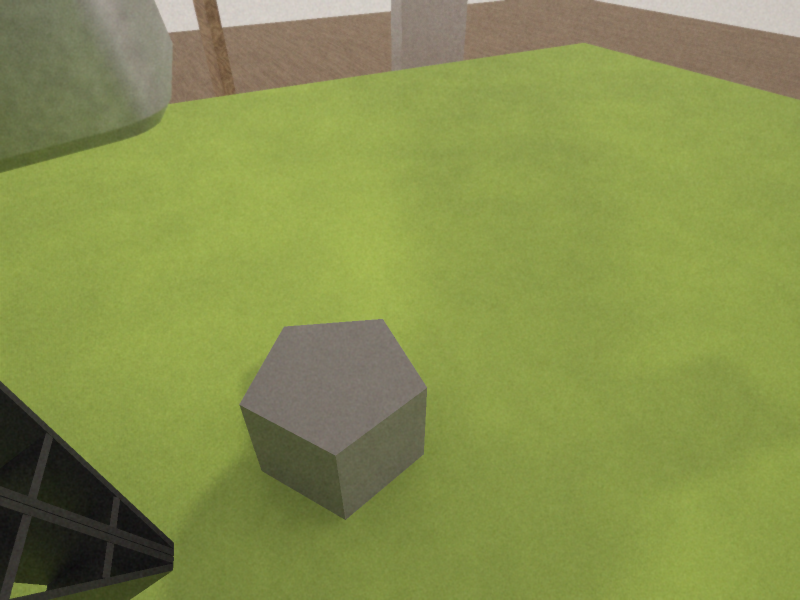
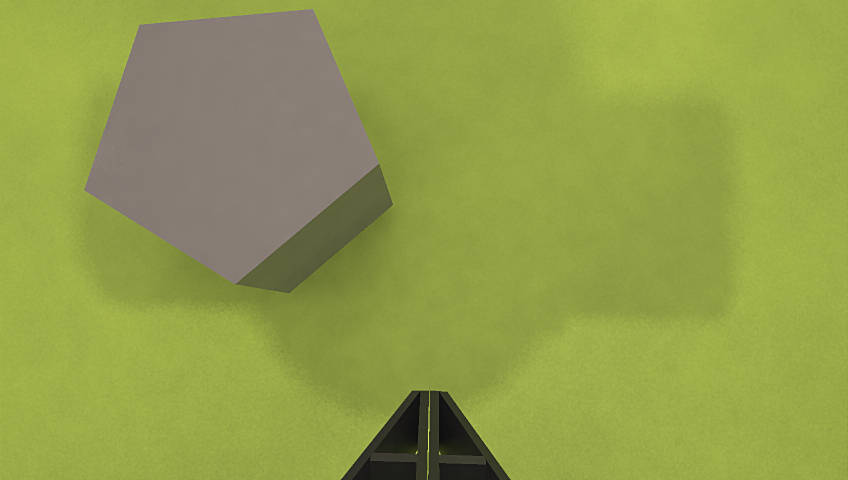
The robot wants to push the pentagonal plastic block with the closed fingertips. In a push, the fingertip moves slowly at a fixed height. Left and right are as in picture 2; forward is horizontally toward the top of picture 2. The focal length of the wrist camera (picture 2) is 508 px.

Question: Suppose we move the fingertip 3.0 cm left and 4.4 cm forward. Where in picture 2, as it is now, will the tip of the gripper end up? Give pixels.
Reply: [277, 190]

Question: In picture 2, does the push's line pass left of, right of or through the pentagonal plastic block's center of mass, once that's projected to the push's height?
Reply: Through it

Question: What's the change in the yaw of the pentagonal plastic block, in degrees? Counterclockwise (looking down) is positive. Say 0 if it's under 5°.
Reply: 0

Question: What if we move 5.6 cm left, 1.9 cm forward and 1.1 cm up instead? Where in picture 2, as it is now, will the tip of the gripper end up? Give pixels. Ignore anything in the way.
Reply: [102, 318]

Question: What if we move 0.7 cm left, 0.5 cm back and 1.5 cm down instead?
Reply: [398, 427]

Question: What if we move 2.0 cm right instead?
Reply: [536, 419]
